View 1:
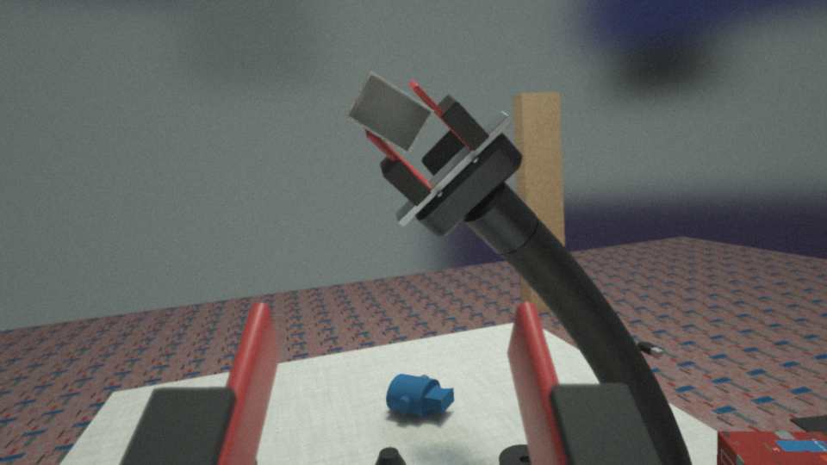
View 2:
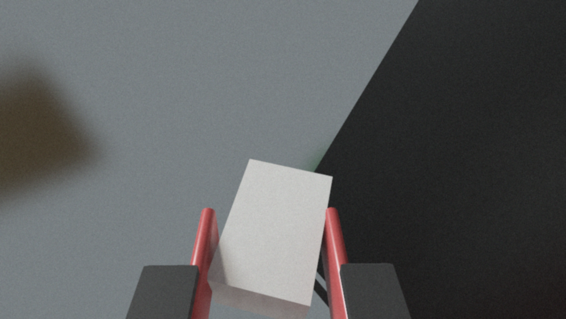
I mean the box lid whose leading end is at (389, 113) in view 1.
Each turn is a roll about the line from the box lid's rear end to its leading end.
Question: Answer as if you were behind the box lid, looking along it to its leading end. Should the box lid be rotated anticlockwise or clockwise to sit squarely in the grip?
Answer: anticlockwise
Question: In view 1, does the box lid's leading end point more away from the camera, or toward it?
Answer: toward
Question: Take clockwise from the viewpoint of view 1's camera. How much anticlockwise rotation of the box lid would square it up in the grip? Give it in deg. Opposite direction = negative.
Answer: -14
